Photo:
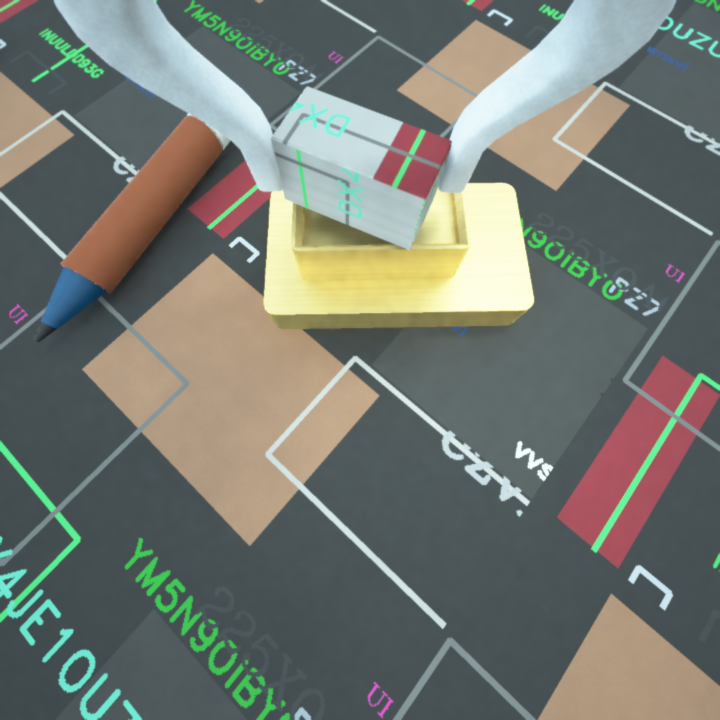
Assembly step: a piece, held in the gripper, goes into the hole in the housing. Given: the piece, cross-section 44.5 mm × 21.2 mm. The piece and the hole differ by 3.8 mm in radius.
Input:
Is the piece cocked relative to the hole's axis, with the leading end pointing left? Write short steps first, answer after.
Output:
Leading end at (359, 200)
20 mm back along its center line: (362, 148)
If it were straight, that would be at (359, 149)
The difference has a component of 2.7 px right
At about 3.62 px/mm, that's 2.7 / 3.62 = 0.7 mm
Its tail end leans asin(0.7 / 20) = 2° that way, so its leading end points left
Final answer: Yes

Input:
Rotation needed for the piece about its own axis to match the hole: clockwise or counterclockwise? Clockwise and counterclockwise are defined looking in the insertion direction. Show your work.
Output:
Across its leading end, its midline runs from (301, 177) to (420, 225)
Matched to the hole, that would run from (293, 200) to (424, 201)
So it's rolled about 25° clockwise
Final answer: Counterclockwise

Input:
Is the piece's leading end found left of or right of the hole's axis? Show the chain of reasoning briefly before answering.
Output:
Leading end at (359, 200), hole at (379, 203)
Gap along the axis ≈ 1.1 mm
Pushed straight in, it lands at (359, 203)
Its miss has a component of 20.1 px left
Scale that way ≈ 2.98 px/mm
Offset = 20.1 / 2.98 = 6.7 mm
Final answer: Left

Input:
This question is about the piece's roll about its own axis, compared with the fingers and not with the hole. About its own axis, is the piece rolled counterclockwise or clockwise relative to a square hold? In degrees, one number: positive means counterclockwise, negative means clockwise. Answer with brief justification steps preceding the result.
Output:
Across its leading end, its midline runs from (301, 177) to (420, 225)
Square in the fingers, that would run from (294, 198) to (424, 203)
So it's rolled about 24° clockwise
Final answer: -24
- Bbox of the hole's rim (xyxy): [301, 168, 461, 242]
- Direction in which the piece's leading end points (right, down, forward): [-0.04, 0.28, 0.96]
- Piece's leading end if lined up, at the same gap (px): (380, 201)
